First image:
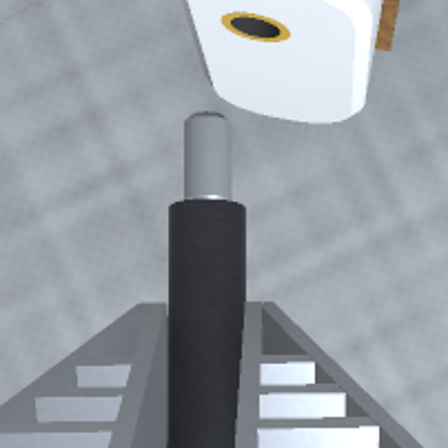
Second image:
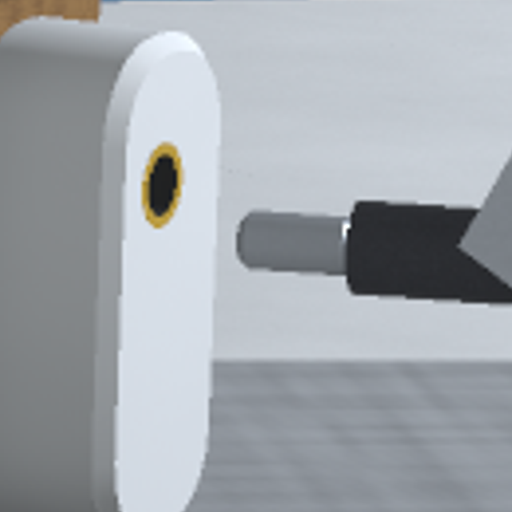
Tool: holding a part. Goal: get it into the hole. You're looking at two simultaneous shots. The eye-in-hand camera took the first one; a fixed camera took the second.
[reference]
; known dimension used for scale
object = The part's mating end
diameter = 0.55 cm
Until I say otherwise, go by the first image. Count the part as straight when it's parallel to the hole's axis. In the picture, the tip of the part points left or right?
left
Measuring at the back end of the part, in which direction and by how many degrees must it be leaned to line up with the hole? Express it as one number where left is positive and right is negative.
+11°
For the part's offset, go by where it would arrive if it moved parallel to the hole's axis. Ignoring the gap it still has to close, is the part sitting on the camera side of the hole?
No
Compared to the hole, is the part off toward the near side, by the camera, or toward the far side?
Toward the far side, 3.9 mm.
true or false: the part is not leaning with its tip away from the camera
false
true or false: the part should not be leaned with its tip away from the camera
true
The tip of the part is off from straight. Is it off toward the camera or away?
away
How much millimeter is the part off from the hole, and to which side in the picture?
3.4 mm to the left
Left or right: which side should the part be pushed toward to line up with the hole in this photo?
right
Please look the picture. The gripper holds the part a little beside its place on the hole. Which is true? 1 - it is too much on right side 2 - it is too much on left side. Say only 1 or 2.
2
